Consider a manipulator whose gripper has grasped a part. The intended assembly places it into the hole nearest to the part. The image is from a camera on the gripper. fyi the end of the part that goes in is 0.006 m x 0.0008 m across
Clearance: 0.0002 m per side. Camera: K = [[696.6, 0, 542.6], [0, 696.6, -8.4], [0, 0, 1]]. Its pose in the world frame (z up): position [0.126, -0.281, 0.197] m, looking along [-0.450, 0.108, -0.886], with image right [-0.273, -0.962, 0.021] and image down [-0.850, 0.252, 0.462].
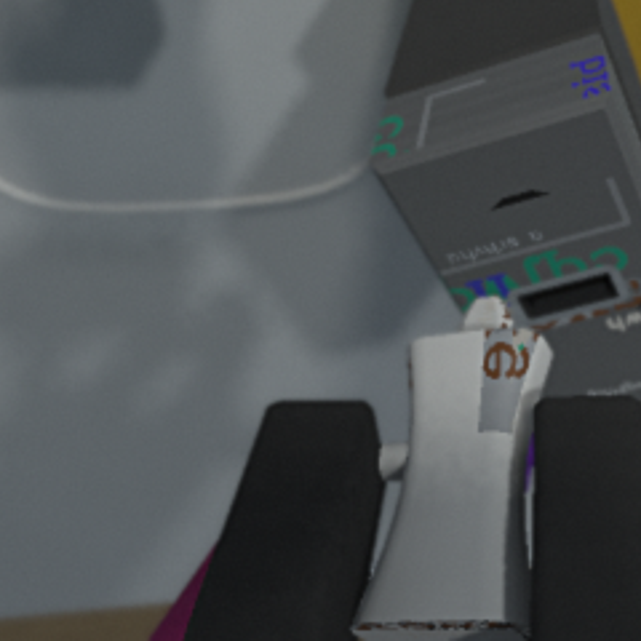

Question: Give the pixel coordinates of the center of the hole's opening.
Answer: (518, 198)

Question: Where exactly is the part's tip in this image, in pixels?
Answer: (485, 298)

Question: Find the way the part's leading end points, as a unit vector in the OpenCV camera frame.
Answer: [0.05, -0.60, 0.80]

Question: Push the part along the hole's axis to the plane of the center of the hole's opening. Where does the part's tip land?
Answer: (490, 218)

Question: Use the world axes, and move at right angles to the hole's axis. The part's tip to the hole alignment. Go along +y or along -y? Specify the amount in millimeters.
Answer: 4 mm -y

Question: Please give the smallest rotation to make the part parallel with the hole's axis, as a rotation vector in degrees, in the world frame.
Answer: [6, 8, 0]

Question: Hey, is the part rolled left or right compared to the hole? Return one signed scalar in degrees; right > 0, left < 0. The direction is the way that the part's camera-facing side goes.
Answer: 2

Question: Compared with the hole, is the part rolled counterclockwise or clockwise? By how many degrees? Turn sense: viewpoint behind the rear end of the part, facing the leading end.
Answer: 2° clockwise

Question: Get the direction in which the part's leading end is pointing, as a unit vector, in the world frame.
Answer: [0.14, -0.11, -0.98]

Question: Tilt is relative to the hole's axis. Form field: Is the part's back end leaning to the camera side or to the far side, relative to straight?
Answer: The back end leans 9° to the far side.

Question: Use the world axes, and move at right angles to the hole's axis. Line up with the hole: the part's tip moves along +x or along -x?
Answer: +x

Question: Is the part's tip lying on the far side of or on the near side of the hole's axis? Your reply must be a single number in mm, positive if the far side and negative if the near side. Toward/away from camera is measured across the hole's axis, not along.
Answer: 3

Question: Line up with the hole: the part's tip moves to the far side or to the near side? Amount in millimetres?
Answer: 3 mm to the near side

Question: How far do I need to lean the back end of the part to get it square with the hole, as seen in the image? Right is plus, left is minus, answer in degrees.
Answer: 3°

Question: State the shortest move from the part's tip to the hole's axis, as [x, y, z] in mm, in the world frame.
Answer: [2.1, -4.1, 0.0]
